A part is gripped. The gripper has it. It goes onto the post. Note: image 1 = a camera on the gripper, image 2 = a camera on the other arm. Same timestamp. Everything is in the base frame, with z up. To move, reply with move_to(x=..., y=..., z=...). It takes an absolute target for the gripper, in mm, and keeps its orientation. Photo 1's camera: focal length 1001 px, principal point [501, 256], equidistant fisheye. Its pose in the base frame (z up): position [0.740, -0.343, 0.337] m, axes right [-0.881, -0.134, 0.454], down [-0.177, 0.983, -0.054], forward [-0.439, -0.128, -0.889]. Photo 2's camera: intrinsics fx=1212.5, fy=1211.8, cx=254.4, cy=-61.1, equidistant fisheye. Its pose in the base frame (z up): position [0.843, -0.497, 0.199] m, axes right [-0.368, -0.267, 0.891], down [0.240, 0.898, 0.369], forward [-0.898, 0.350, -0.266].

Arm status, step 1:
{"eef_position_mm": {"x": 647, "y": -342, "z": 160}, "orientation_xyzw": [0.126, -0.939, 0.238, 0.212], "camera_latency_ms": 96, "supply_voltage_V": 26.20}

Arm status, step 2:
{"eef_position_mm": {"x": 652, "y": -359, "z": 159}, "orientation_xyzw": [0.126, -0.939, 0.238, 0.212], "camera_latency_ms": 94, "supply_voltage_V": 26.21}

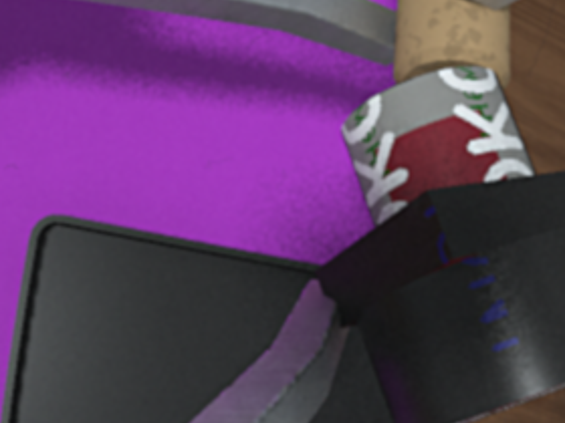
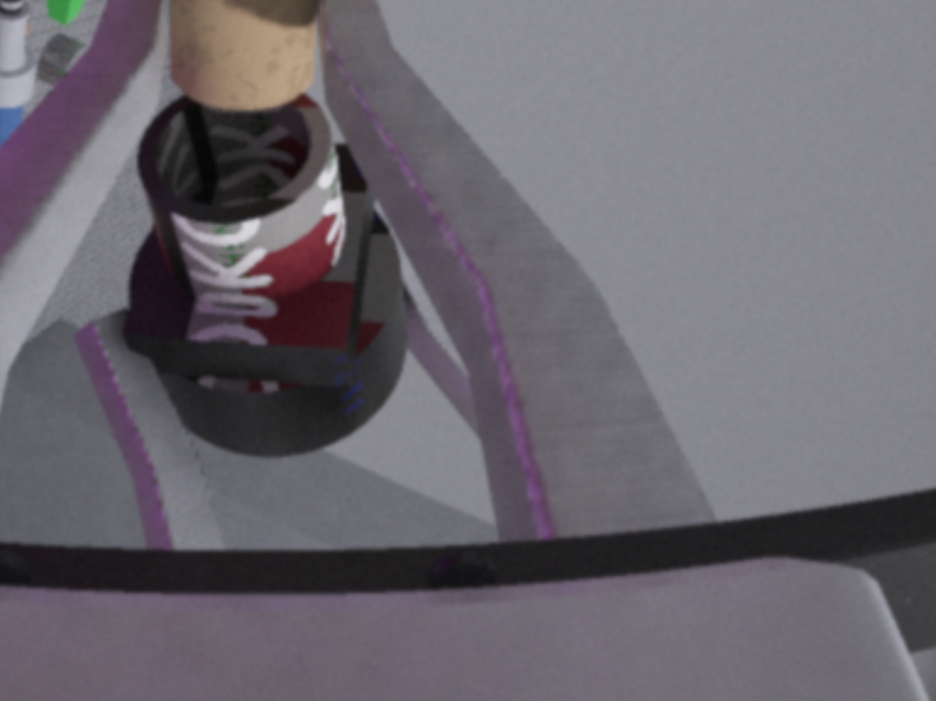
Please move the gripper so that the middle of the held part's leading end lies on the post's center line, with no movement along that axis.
move_to(x=644, y=-359, z=157)
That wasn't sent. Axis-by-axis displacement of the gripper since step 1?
{"x": 5, "y": -17, "z": -1}
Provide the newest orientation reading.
[0.126, -0.939, 0.238, 0.212]
